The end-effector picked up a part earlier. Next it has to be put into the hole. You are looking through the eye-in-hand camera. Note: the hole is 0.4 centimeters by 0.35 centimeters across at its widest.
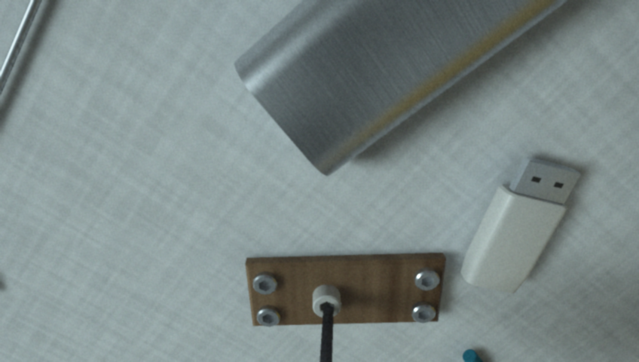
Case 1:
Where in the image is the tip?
(328, 309)

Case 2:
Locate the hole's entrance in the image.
(326, 307)

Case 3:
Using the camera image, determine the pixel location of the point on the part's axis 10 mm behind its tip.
(327, 336)

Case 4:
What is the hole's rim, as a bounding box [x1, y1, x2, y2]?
[320, 302, 333, 313]

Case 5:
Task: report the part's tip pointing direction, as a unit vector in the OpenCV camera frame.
[0.07, -0.39, 0.92]

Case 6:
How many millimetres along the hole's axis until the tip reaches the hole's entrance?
0.2 mm

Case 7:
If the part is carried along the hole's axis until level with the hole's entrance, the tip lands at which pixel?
(328, 308)

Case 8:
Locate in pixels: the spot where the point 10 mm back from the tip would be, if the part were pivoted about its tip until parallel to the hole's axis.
(329, 336)
